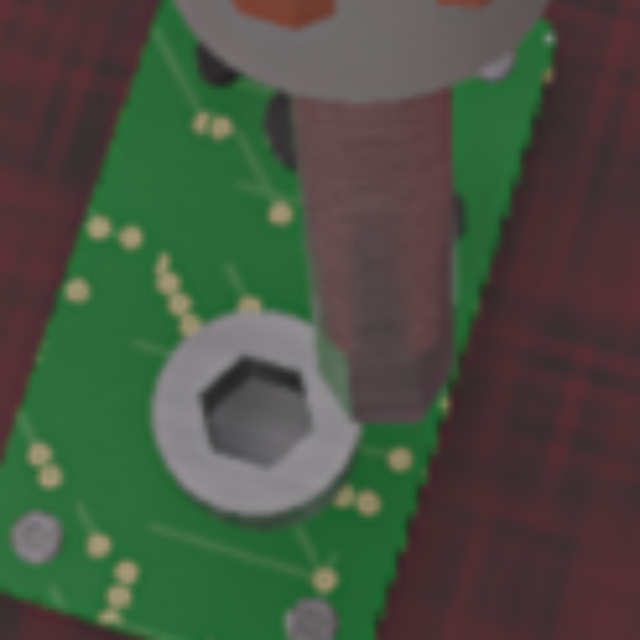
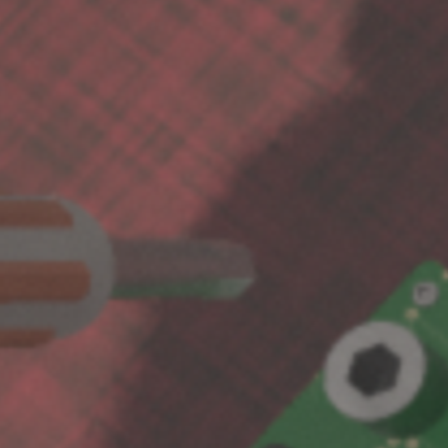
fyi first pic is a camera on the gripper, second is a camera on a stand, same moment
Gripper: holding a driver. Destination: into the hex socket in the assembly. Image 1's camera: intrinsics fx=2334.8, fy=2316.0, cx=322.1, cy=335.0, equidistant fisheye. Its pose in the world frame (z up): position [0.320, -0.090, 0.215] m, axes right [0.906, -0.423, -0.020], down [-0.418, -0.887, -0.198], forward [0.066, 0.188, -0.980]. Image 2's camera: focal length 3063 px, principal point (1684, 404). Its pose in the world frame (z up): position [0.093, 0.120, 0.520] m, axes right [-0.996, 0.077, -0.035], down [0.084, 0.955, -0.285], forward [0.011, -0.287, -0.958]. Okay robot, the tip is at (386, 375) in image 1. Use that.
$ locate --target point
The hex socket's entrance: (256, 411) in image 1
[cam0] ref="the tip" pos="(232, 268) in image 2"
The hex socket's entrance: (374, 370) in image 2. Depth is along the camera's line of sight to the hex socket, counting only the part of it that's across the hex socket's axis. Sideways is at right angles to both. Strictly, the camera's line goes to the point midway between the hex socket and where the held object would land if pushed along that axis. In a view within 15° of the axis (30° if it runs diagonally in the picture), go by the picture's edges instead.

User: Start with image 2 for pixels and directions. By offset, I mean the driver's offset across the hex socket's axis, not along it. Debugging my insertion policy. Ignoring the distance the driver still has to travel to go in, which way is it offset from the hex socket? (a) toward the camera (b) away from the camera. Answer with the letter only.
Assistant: b
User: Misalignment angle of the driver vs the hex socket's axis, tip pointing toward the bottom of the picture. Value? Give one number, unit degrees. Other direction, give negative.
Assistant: -19
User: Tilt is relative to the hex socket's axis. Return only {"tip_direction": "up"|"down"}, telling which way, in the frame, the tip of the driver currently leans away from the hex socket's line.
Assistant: {"tip_direction": "up"}
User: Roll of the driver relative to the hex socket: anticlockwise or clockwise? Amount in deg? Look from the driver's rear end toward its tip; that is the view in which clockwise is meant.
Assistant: anticlockwise, 17°
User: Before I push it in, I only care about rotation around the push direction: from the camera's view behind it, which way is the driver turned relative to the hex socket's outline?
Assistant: Counterclockwise
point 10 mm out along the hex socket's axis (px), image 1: (250, 391)
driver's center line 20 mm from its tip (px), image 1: (378, 216)
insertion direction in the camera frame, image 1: [0.02, 0.20, 0.98]
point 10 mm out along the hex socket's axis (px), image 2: (348, 352)
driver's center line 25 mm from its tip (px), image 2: (137, 268)
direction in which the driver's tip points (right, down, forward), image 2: [0.12, -0.04, 0.99]
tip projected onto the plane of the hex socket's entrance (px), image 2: (328, 333)
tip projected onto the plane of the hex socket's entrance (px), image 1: (383, 448)
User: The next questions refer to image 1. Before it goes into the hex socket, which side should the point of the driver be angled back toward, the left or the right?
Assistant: It should be angled back toward the left.
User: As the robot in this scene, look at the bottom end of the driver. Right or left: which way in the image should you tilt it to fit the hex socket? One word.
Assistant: left
